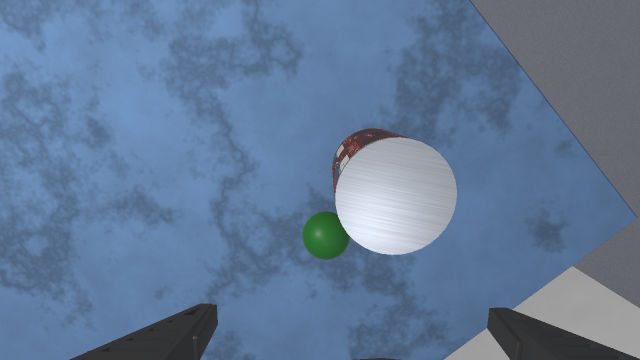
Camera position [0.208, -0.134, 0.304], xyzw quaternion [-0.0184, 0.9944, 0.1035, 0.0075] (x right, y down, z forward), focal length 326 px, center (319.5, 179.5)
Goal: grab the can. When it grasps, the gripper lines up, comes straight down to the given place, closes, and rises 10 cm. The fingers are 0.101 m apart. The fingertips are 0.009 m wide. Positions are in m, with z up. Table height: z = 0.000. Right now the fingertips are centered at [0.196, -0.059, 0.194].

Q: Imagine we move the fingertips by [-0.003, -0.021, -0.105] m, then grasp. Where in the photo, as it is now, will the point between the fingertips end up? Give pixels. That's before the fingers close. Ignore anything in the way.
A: [345, 192]

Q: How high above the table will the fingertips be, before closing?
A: 0.089 m

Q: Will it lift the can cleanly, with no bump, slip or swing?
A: No

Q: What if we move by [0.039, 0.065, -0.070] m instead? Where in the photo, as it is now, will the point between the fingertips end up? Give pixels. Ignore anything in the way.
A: [275, 337]

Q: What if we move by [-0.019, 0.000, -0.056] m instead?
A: [378, 253]

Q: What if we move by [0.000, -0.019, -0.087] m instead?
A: [342, 203]

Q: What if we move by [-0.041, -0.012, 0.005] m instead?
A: [472, 297]

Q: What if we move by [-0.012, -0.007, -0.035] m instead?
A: [372, 259]

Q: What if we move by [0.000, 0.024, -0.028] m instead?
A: [343, 324]
